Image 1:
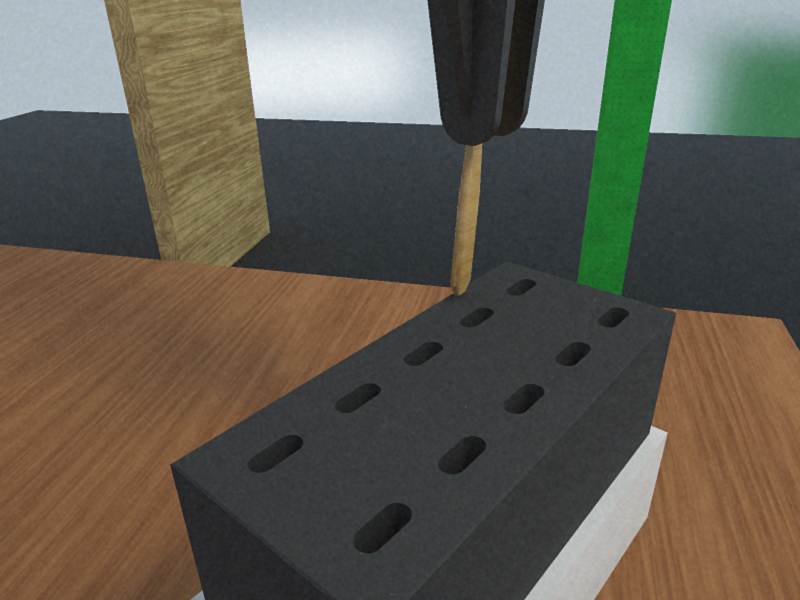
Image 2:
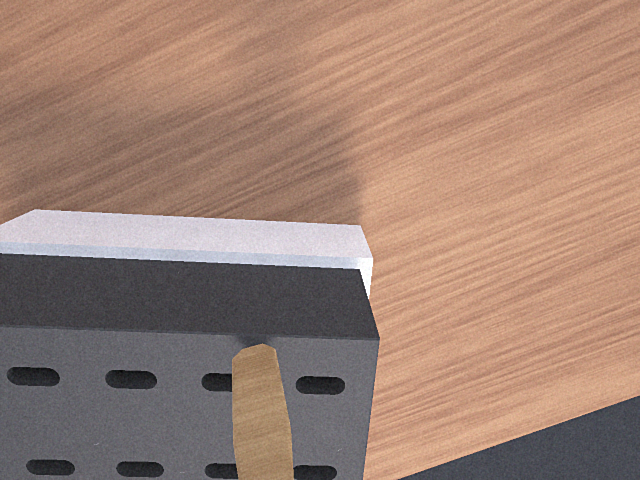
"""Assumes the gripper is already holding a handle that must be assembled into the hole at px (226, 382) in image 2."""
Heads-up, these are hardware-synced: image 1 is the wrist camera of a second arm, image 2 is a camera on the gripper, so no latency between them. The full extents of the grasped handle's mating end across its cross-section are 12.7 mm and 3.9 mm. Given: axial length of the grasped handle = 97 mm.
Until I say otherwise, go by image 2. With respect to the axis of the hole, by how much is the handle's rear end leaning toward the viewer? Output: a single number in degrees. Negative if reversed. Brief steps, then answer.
If it were straight, the handle would be seen about 34° from end-on
It's seen about 31° from end-on
Its rear end leans 34 - 31 = 3° toward the viewer, so its leading end points away from the viewer
Final answer: +3
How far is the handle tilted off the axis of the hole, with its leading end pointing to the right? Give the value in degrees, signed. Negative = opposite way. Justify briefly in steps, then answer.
Leading end at (253, 349)
30 mm back along its center line: (260, 419)
If it were straight, that would be at (238, 424)
The difference has a component of 20.8 px to the right
At about 4.41 px/mm, that's 20.8 / 4.41 = 4.7 mm
Its rear end leans asin(4.7 / 30) = 9° that way, so its leading end points to the left
Final answer: -9
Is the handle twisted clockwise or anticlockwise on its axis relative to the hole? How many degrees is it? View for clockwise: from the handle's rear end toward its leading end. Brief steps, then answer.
Across its leading end, its midline runs from (240, 353) to (266, 346)
Matched to the hole, that would run from (240, 350) to (266, 348)
So it's rolled about 14° anticlockwise
Final answer: Anticlockwise, 14°
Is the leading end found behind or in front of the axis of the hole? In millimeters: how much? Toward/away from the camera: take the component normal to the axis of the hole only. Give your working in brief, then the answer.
Image 2: leading end at (253, 349), hole at (226, 382)
Image 1: leading end at (459, 292), hole at (476, 317)
Let g be the gap along the axis, d the offset away from image 2's camera, and s the offset to the right in image 2
s ≈ 5.4 mm
In image 2 it looks -10.4 mm out along the axis: 0.62 g + 0.78 d - 0.02 s = -10.4
In image 1 it looks 8.5 mm out along the axis: 0.87 g - 0.35 d + 0.35 s = 8.5
Solving: g = 1.7 mm, d = -14.6 mm
Final answer: In front, 14.6 mm
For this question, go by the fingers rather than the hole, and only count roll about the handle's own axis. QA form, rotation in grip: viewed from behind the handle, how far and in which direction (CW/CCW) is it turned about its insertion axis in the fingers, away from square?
14° CCW
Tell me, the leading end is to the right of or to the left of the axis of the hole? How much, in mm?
Right, 5.4 mm
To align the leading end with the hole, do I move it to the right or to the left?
Left
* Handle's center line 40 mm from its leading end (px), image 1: (470, 179)
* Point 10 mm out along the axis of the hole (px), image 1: (478, 290)
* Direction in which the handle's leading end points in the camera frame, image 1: [-0.06, 0.94, 0.33]
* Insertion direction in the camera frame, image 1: [0.02, 0.88, 0.47]
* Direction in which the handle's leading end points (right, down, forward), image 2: [-0.20, -0.30, 0.93]
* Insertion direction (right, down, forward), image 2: [-0.03, -0.33, 0.94]
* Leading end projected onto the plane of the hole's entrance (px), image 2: (254, 346)
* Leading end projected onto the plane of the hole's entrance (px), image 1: (459, 296)
